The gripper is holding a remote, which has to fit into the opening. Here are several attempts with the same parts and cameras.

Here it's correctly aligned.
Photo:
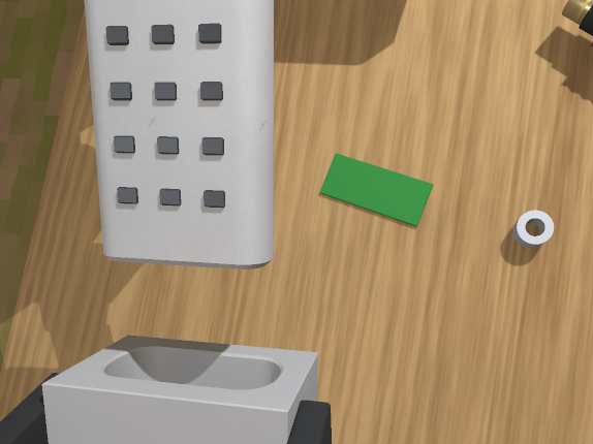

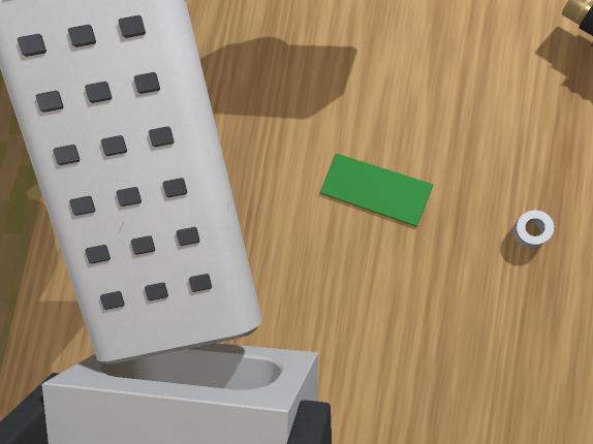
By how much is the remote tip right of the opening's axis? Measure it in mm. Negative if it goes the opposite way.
-2.4
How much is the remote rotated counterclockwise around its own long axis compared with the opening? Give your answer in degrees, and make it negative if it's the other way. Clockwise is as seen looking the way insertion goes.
+13
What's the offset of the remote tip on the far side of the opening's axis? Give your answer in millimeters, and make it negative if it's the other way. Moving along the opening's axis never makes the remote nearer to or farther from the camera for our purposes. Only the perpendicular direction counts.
+1.8
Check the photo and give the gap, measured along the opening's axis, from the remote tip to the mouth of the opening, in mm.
6.7

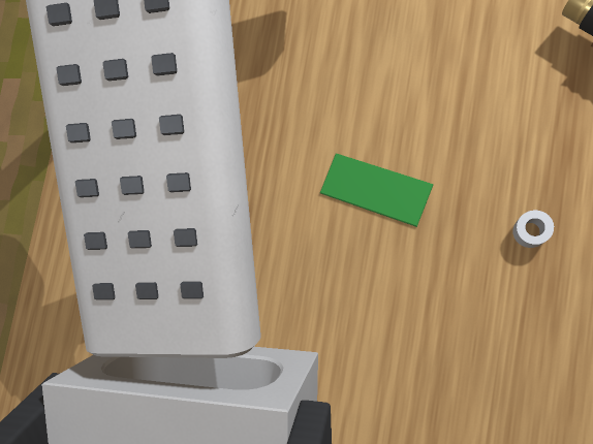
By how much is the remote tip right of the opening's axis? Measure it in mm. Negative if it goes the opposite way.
-4.5
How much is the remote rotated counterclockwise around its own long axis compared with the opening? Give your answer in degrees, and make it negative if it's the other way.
0
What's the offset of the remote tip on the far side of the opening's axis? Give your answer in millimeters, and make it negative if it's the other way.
-7.2
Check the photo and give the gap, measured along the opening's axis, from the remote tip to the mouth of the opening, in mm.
8.8
